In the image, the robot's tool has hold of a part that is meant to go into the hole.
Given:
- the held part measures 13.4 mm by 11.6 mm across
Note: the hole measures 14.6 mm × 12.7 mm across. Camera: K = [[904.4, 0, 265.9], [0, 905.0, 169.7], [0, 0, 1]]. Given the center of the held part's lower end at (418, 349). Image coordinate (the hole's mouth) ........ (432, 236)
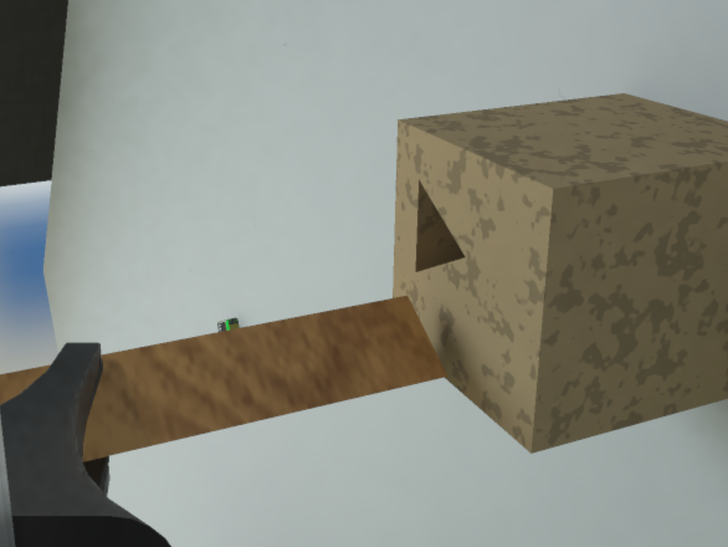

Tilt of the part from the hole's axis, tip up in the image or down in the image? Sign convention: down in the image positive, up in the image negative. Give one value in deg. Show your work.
Tip at (418, 349)
30 mm back along its center line: (219, 392)
If it were straight, that would be at (219, 392)
The difference has a component of 0.0 px up in the image
At about 7.82 px/mm, that's 0.0 / 7.82 = 0.0 mm
Its tail end leans asin(0.0 / 30) = 0° that way
Answer: 0

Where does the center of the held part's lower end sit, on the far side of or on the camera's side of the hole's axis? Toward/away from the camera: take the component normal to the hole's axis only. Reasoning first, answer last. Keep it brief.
Tip at (418, 349), hole at (432, 236)
Gap along the axis ≈ 3.9 mm
Pushed straight in, it lands at (442, 343)
Its miss has a component of 13.8 px away from the camera
Scale that way ≈ 3.48 px/mm
Offset = 13.8 / 3.48 = 4.0 mm
Answer: Far side

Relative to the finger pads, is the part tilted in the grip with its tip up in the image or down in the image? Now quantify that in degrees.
0°
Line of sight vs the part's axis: 62°
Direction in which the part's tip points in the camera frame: [0.93, -0.12, 0.35]
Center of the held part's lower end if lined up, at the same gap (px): (408, 240)
